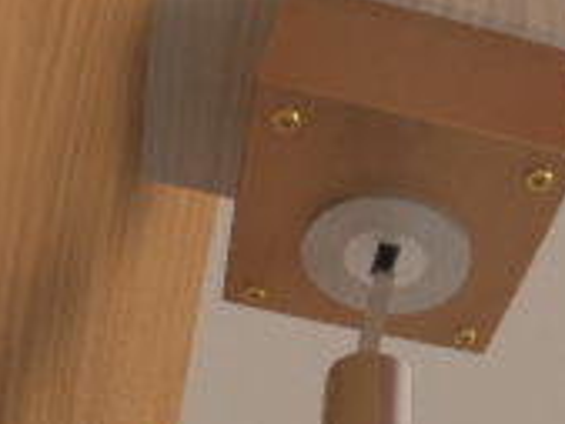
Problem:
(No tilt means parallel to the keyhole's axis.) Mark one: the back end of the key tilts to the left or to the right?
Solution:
left
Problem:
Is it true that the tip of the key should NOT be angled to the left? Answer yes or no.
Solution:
no
